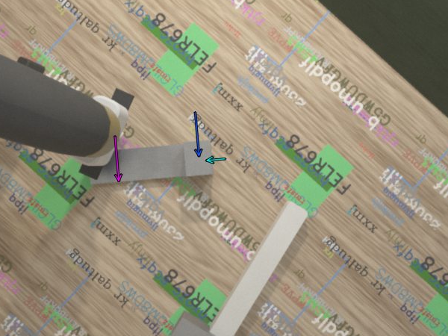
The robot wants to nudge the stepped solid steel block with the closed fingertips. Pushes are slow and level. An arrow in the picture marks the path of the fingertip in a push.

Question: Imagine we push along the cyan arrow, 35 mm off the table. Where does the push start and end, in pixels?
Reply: From (225, 158) to (206, 160)

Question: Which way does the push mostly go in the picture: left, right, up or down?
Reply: left

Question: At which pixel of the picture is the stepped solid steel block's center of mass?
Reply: (170, 161)

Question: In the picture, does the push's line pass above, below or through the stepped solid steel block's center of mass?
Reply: Through it

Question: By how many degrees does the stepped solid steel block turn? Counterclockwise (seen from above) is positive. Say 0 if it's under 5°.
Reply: 0
